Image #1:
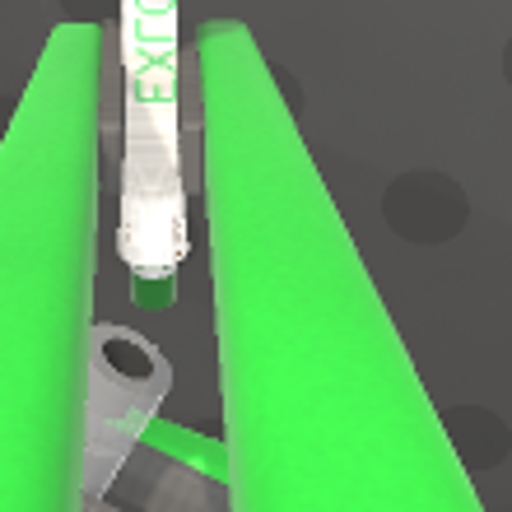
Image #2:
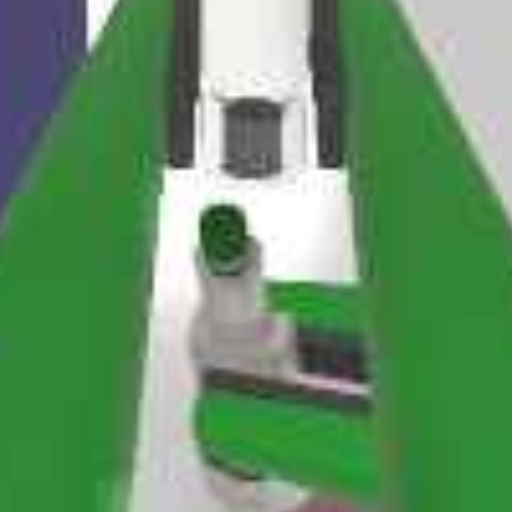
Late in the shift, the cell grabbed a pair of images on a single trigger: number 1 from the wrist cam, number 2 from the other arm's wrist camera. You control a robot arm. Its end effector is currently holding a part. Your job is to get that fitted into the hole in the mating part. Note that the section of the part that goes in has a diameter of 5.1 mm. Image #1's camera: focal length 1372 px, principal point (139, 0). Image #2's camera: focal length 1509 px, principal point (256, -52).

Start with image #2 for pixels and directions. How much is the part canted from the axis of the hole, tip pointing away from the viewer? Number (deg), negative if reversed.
-26

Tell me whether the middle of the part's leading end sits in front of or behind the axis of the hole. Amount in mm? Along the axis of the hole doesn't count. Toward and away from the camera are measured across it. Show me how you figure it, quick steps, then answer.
Image #2: tip at (221, 220), hole at (252, 166)
Image #1: tip at (153, 296), hole at (128, 358)
Let g be the gap along the axis, d the offset away from image #2's camera, and s the offset to the right in image #2
s ≈ -2.9 mm
In image #2 it looks 5.4 mm out along the axis: 0.91 g - 0.42 d = 5.4
In image #1 it looks -1.1 mm across the axis (right is positive): -1.0 d + 0.05 s = -1.1
Solving: g = 6.4 mm, d = 1.0 mm
Answer: behind, 1.0 mm

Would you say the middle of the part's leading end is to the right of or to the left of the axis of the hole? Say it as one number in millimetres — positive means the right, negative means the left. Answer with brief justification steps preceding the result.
Tip at (221, 220), hole at (252, 166)
Gap along the axis ≈ 6.5 mm
Pushed straight in, it lands at (222, 161)
Its miss has a component of 29.4 px to the left
Scale that way ≈ 10.17 px/mm
Offset = 29.4 / 10.17 = 2.9 mm
Answer: -2.9

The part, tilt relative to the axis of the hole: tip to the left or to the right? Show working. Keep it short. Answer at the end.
Tip at (221, 220)
20 mm back along its center line: (240, 331)
If it were straight, that would be at (218, 394)
The difference has a component of 21.1 px to the right
At about 9.41 px/mm, that's 21.1 / 9.41 = 2.2 mm
Its rear end leans asin(2.2 / 20) = 6° that way, so its tip points to the left
Answer: left
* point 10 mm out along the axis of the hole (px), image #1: (170, 288)
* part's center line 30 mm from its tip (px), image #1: (150, 42)
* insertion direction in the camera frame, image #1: [-0.44, 0.83, 0.35]
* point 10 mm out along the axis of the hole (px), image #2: (249, 257)
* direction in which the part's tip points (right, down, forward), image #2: [-0.09, -0.73, -0.68]
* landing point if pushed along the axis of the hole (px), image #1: (127, 340)

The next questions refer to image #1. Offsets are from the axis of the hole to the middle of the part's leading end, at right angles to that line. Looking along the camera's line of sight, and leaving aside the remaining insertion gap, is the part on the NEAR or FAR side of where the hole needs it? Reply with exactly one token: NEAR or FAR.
FAR

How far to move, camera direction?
2.8 mm toward the camera.
